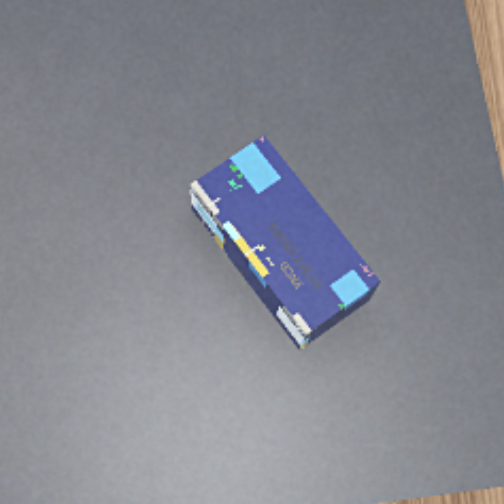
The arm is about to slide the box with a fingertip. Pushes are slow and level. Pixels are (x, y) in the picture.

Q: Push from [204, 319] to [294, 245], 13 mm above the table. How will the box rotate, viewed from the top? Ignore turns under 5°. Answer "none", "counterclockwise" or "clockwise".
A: counterclockwise
